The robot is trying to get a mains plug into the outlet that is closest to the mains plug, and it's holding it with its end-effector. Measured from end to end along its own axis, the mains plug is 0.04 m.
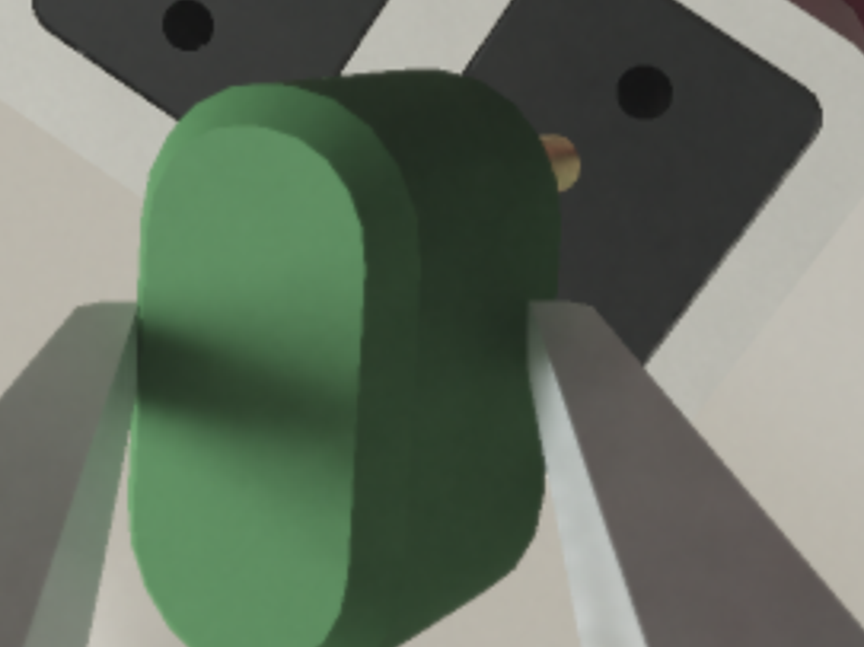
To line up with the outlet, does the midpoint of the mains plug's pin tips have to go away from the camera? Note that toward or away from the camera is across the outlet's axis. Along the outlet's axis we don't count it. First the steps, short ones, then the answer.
Tip at (548, 288), outlet at (584, 176)
Gap along the axis ≈ 29.3 mm
Pushed straight in, it lands at (579, 185)
Its miss has a component of 10.2 px away from the camera
Scale that way ≈ 10.62 px/mm
Offset = 10.2 / 10.62 = 1.0 mm
So: No
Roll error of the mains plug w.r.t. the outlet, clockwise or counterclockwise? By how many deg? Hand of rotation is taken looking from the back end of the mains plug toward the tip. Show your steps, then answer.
Across its tip, its midline runs from (538, 439) to (557, 135)
Matched to the outlet, that would run from (468, 400) to (632, 168)
So it's rolled about 32° counterclockwise
So: Counterclockwise, 32°
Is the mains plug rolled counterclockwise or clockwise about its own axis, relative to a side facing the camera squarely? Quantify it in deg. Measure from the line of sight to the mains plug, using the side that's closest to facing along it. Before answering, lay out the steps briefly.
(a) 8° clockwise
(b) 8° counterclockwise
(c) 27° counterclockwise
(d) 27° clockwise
Across its tip, its midline runs from (538, 439) to (557, 135)
Square to the camera, that would run from (603, 437) to (495, 143)
So it's rolled about 27° clockwise
So: d
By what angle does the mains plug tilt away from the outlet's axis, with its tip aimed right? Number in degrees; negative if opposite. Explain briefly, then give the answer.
Tip at (548, 288)
30 mm back along its center line: (336, 363)
If it were straight, that would be at (499, 449)
The difference has a component of 183.0 px left
At about 16.68 px/mm, that's 183.0 / 16.68 = 11.0 mm
Its back end leans asin(11.0 / 30) = 22° that way, so its tip points right
So: 22
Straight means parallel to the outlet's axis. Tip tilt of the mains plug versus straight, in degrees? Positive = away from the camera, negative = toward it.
+2°
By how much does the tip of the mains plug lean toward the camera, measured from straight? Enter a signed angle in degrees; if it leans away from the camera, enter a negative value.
-2°
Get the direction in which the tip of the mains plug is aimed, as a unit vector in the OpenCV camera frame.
[0.53, -0.02, 0.85]
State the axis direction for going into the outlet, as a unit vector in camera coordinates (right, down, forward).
[0.21, -0.16, 0.96]
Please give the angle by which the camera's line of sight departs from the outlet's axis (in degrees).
16°
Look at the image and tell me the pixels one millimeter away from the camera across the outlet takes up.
10.6
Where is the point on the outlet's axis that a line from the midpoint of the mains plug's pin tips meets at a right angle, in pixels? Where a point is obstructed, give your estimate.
(555, 277)
